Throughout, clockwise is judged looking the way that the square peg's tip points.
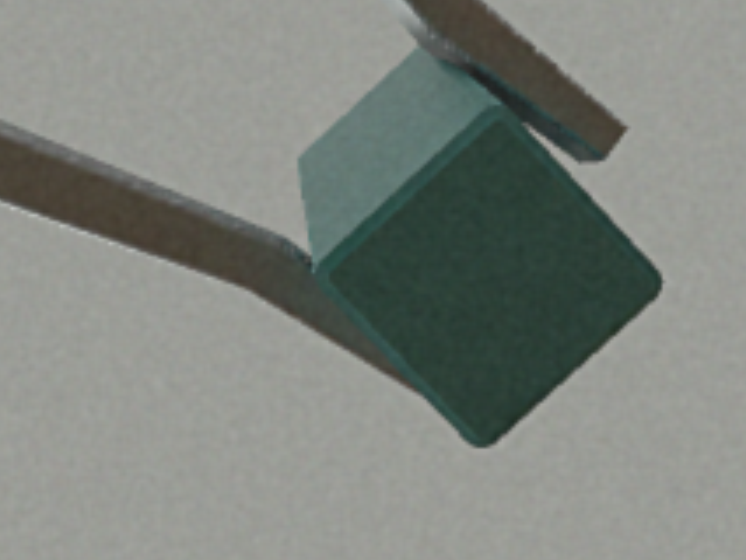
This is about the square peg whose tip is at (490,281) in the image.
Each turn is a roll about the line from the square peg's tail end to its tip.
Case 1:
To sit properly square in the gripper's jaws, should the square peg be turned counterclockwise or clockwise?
clockwise
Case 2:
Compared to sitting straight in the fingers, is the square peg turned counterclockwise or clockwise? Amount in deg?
10° counterclockwise
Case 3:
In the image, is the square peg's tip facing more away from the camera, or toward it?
toward
